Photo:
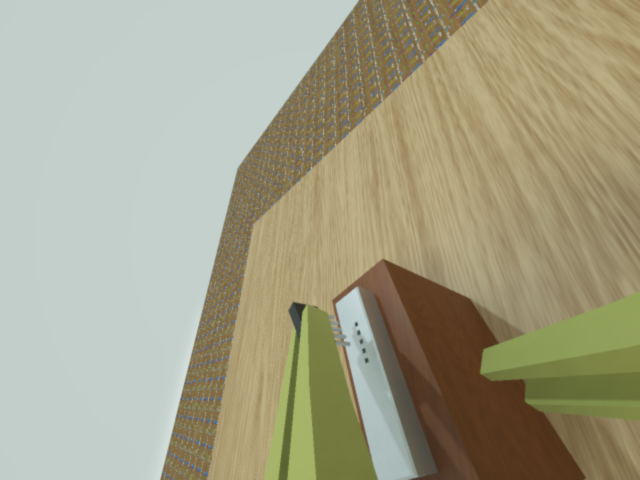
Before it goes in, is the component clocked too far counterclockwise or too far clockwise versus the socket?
counterclockwise
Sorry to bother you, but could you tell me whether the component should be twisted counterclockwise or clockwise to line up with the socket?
Clockwise
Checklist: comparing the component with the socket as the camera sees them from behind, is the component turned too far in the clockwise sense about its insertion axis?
No
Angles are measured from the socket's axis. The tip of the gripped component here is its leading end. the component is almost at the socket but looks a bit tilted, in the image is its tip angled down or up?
its tip is angled up.
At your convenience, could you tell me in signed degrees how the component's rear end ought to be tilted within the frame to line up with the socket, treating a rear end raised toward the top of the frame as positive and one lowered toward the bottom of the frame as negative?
+2°
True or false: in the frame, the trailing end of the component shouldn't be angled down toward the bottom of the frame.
True
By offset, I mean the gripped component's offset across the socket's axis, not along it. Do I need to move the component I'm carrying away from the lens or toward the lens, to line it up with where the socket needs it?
I need to move it toward the lens.
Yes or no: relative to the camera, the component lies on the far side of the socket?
Yes
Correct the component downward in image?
Yes
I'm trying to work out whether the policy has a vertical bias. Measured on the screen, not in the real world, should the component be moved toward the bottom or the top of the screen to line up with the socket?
Bottom
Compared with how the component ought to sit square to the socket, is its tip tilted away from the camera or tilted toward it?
Toward it
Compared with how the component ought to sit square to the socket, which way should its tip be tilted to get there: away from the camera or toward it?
Away from the camera
